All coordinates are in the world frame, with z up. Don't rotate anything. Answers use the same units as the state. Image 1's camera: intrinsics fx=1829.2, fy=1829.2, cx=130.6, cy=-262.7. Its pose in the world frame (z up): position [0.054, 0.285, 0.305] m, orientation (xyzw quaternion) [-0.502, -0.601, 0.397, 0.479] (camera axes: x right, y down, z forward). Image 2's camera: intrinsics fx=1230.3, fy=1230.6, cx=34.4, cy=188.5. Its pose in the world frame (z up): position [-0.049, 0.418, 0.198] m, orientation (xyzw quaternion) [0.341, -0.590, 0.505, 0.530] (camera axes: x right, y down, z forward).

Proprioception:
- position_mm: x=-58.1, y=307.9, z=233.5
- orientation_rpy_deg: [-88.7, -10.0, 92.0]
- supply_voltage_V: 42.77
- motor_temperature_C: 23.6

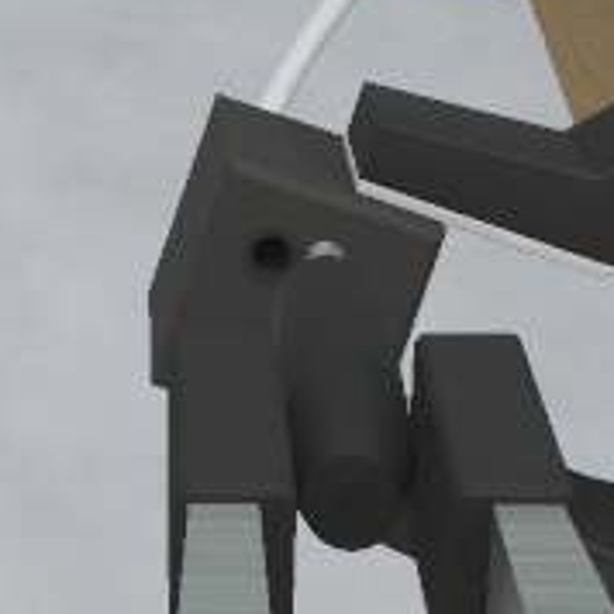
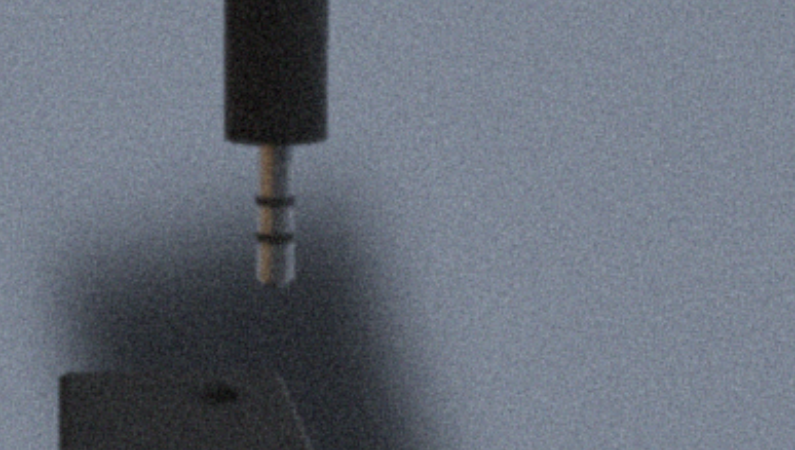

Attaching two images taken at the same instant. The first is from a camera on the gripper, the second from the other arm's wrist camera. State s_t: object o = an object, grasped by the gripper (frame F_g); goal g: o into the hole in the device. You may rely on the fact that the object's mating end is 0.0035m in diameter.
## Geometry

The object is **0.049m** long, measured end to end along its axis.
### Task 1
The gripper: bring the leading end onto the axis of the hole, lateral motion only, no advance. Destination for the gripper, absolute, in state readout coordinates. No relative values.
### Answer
x=-57.2, y=304.9, z=229.1

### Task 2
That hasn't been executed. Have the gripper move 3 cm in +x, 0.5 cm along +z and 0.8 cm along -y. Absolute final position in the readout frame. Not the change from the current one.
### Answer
x=-28.1, y=299.9, z=238.5
